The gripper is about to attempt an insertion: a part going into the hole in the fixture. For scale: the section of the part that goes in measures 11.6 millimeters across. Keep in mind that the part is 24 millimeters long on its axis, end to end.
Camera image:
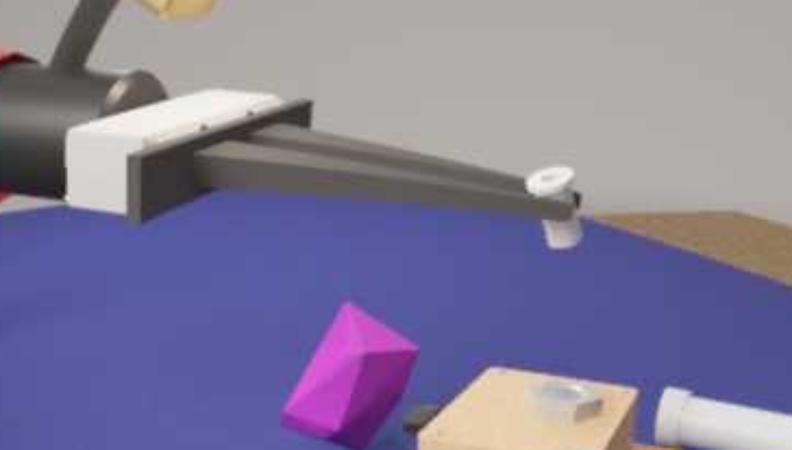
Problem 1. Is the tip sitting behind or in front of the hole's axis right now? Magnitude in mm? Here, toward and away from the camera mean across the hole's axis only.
Unclear from this view: somewhere between 2.0 mm in front and 8.0 mm behind. I'd look again from closer, or from another side.
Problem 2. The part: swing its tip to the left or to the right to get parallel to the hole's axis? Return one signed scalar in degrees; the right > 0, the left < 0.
-16
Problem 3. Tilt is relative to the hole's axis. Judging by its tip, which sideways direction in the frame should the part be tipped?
Left
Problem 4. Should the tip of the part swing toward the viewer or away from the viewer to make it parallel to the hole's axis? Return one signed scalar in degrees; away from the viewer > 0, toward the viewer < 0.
-17
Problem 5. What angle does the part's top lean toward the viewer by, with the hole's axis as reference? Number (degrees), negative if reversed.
17
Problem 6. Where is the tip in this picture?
[565, 239]
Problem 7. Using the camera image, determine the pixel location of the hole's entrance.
[564, 391]
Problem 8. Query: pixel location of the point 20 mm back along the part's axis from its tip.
[552, 187]
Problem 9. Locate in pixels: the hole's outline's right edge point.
[584, 393]
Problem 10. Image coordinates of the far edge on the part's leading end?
[564, 231]
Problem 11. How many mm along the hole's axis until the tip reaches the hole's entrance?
54.9 mm
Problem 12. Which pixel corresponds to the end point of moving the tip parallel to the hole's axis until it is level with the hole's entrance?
[555, 390]
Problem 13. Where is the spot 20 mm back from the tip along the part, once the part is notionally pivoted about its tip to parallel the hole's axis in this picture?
[569, 181]
